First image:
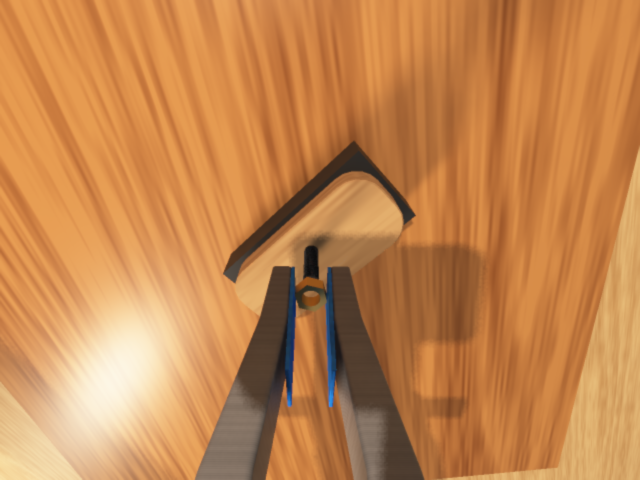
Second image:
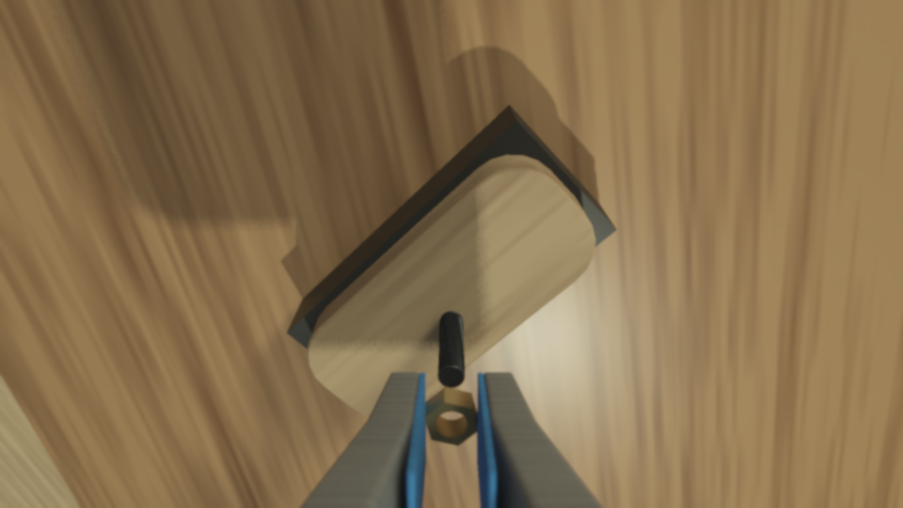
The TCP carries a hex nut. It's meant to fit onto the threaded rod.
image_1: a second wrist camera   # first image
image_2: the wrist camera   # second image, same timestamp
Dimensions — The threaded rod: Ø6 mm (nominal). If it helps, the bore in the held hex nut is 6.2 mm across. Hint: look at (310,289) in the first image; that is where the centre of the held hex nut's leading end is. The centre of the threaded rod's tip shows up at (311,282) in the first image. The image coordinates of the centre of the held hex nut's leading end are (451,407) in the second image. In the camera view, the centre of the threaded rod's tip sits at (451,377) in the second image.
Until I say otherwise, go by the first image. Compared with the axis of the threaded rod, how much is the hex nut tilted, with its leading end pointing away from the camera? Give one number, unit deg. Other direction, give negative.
0

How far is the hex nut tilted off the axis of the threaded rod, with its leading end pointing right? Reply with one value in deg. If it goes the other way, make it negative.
0

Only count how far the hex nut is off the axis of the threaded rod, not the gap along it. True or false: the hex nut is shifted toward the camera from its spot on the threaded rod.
True

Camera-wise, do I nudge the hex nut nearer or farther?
farther
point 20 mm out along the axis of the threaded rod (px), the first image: (310,318)
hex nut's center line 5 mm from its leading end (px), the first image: (310,298)
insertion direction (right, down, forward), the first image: [0.00, -0.48, 0.88]
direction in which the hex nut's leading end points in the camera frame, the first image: [0.00, -0.48, 0.88]
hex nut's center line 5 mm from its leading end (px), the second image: (451,424)
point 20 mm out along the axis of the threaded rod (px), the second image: (451,444)
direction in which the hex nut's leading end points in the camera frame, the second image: [0.00, -0.41, 0.91]
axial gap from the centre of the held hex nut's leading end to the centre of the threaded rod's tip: 7.4 mm
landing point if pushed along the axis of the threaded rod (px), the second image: (451,384)
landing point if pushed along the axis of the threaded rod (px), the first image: (311,277)

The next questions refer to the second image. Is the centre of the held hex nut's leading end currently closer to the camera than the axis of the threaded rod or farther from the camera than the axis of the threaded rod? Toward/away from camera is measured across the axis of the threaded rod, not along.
farther

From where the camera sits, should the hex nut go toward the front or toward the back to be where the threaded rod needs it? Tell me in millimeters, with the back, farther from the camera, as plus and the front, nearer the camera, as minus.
-1.9 mm
